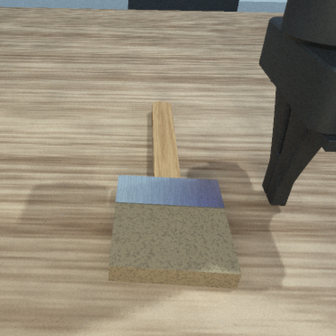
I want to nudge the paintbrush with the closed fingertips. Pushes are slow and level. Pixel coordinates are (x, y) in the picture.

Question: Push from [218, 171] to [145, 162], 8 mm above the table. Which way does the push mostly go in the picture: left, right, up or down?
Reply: left

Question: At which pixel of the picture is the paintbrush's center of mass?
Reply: [167, 188]

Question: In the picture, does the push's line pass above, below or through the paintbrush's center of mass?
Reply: Above it

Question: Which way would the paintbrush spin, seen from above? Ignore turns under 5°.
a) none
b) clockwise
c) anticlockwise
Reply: c
